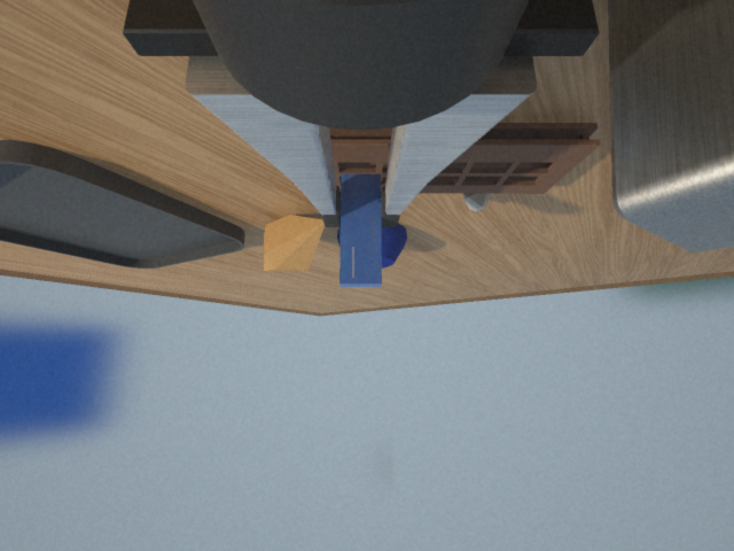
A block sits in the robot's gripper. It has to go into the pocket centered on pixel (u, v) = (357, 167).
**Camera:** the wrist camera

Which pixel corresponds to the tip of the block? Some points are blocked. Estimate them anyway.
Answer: [361, 178]
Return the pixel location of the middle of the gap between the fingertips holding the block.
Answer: [360, 216]
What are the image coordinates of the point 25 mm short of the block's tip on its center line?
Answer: [360, 227]
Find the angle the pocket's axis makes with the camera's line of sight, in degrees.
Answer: 58
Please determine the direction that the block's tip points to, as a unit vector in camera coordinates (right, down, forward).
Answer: [0.00, -0.99, 0.17]
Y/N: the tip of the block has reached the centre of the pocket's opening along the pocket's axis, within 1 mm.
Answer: no
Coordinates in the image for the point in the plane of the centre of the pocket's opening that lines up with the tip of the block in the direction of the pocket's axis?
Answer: [361, 159]
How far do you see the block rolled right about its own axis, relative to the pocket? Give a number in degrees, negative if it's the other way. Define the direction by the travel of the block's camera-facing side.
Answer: 0
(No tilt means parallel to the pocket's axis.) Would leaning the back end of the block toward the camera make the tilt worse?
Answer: No
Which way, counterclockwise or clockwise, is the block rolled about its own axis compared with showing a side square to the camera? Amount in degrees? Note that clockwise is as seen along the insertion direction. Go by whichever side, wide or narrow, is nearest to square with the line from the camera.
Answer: 0 degrees
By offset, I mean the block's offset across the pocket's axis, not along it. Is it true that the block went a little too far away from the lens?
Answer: No
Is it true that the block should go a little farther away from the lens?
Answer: Yes
